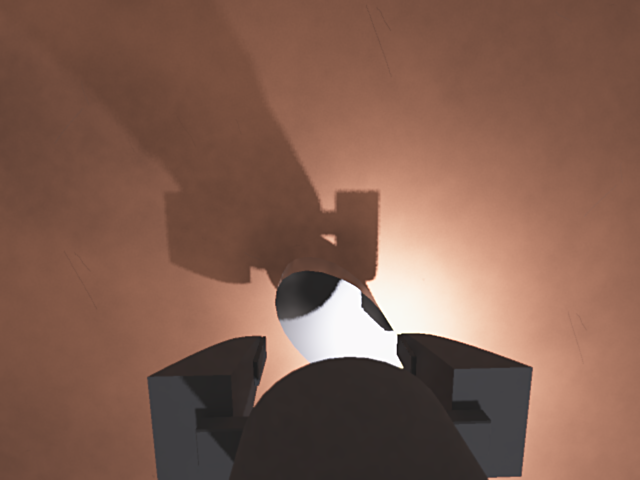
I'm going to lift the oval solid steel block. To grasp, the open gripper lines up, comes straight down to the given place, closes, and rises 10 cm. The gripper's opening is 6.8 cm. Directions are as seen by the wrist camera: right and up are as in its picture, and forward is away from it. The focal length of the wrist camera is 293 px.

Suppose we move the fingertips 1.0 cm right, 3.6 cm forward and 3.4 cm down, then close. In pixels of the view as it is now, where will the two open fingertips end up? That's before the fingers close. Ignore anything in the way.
(292, 379) and (396, 377)

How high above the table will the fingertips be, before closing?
2.0 cm

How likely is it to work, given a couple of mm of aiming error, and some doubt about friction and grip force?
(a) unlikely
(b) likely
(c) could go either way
a

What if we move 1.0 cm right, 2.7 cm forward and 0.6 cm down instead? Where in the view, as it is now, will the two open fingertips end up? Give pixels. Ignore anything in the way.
(290, 339) and (400, 337)

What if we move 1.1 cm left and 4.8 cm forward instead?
(263, 321) and (362, 319)
